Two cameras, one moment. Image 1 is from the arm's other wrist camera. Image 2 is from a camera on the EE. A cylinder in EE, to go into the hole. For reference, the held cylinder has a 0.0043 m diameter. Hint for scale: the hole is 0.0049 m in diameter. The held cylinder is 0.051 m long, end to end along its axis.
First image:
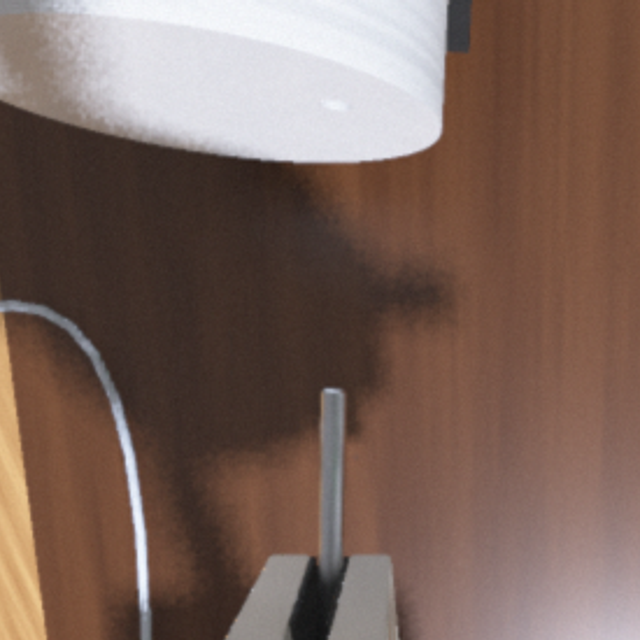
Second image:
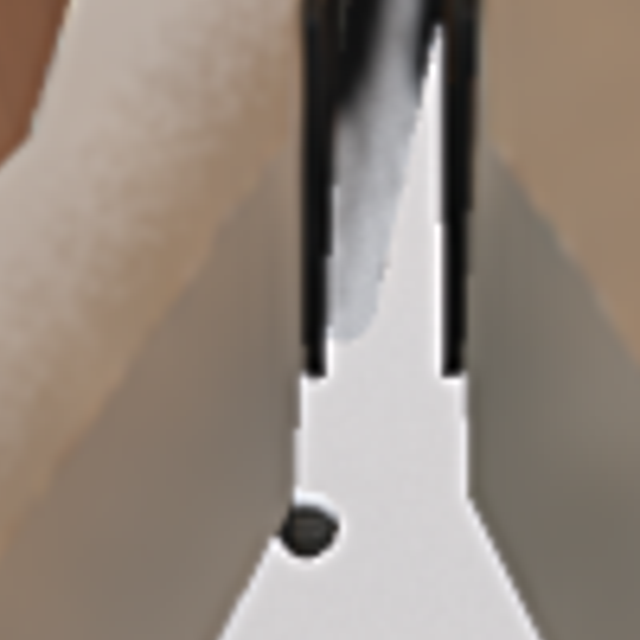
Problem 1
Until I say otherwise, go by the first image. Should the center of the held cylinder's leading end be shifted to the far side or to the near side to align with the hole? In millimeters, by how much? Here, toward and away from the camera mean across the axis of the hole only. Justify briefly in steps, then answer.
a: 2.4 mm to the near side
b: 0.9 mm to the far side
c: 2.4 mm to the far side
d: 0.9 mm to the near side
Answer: The first image: tip at (334, 388), hole at (336, 105)
The second image: tip at (340, 309), hole at (307, 525)
Let g be the gap along the axis, d the offset away from the first image's camera, and s the offset to the right in the first image
s ≈ 0.5 mm
In the first image it looks 41.9 mm out along the axis: 0.97 g + 0.24 d = 41.9
In the second image it looks 12.1 mm out along the axis: 0.23 g + 0.97 d + 0.03 s = 12.1
Solving: g = 42.6 mm, d = 2.4 mm
Final answer: a
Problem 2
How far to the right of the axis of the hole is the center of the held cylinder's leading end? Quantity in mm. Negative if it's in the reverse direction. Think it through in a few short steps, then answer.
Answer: Tip at (334, 388), hole at (336, 105)
Gap along the axis ≈ 42.6 mm
Pushed straight in, it lands at (339, 110)
Its miss has a component of 3.6 px right
Scale that way ≈ 6.66 px/mm
Offset = 3.6 / 6.66 = 0.5 mm
Final answer: +0.5
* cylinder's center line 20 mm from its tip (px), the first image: (331, 505)
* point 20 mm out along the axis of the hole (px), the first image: (333, 244)
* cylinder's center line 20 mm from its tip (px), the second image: (362, 188)
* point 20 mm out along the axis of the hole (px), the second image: (321, 452)
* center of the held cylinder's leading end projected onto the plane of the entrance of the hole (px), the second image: (307, 490)
